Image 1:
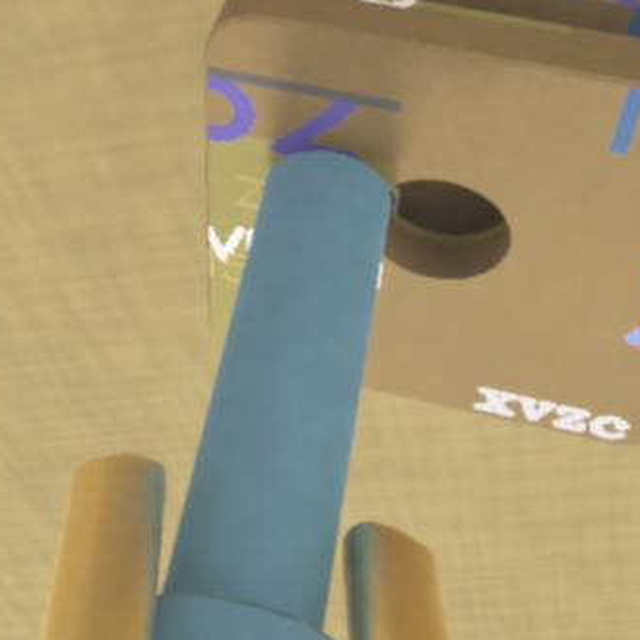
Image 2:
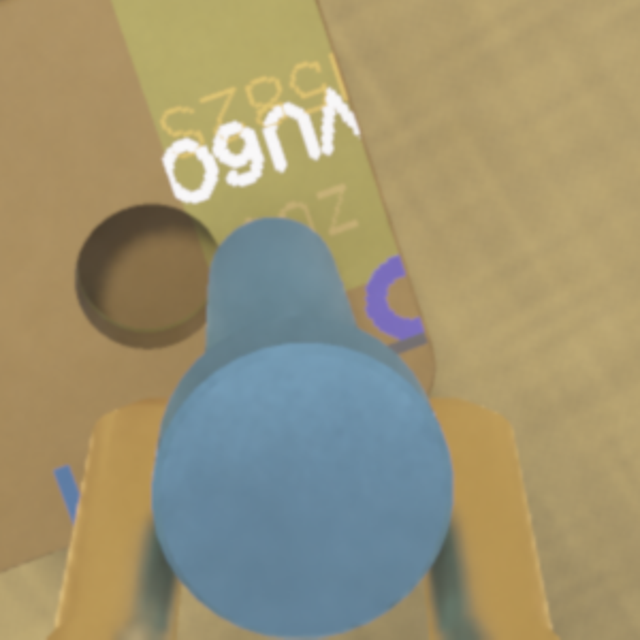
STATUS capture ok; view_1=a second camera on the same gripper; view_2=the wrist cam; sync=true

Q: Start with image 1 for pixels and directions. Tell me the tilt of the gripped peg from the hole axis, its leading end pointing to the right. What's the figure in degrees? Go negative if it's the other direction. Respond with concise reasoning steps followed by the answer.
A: Leading end at [328, 187]
30 mm back along its center line: [270, 472]
If it were straight, that would be at [248, 456]
The difference has a component of 24.6 px to the right
At about 12.72 px/mm, that's 24.6 / 12.72 = 1.9 mm
Its tail end leans asin(1.9 / 30) = 4° that way, so its leading end points to the left
Answer: -4

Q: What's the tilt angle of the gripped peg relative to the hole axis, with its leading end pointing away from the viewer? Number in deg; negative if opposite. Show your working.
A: Leading end at [328, 187]
30 mm back along its center line: [270, 472]
If it were straight, that would be at [248, 456]
The difference has a component of 11.0 px away from the viewer
At about 6.51 px/mm, that's 11.0 / 6.51 = 1.7 mm
Its tail end leans asin(1.7 / 30) = 3° that way, so its leading end points toward the viewer
Answer: -3

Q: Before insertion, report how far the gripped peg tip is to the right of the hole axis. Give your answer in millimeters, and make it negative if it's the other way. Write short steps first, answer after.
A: Leading end at [328, 187], hole at [437, 231]
Gap along the axis ≈ 0.9 mm
Pushed straight in, it lands at [330, 181]
Its miss has a component of 116.0 px to the left
Scale that way ≈ 10.44 px/mm
Offset = 116.0 / 10.44 = 11.1 mm
Answer: -11.1

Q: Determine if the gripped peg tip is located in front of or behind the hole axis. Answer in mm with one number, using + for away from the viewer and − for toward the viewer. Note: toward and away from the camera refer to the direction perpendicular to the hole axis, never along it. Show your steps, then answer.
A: Image 1: leading end at [328, 187], hole at [437, 231]
Image 2: leading end at [273, 278], hole at [150, 276]
Let g be the gap along the axis, d the offset away from image 1's camera, and s the offset to the right in image 1
s ≈ -11.1 mm
In image 1 it looks -2.0 mm out along the axis: 0.74 g + 0.67 d + 0.04 s = -2.0
In image 2 it looks 1.2 mm out along the axis: 0.28 g - 0.94 d + 0.18 s = 1.2
Solving: g = 0.8 mm, d = -3.2 mm
Answer: -3.2
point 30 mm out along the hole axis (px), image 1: [381, 505]
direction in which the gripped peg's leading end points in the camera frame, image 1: [0.19, -0.73, 0.65]
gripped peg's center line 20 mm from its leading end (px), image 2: [281, 340]
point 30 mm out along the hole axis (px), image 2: [158, 395]
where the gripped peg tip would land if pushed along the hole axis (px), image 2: [272, 275]

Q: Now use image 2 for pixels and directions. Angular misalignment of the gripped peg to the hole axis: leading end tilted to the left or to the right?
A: right

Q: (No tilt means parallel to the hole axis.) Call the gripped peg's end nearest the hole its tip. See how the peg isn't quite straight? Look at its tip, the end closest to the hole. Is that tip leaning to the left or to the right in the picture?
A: Right

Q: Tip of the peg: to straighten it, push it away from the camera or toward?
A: Toward

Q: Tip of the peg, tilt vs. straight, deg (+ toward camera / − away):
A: -3°

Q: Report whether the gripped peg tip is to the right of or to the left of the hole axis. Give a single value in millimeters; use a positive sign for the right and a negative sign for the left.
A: 11.2

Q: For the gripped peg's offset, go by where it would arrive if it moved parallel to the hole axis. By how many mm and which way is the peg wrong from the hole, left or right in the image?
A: 11.2 mm right
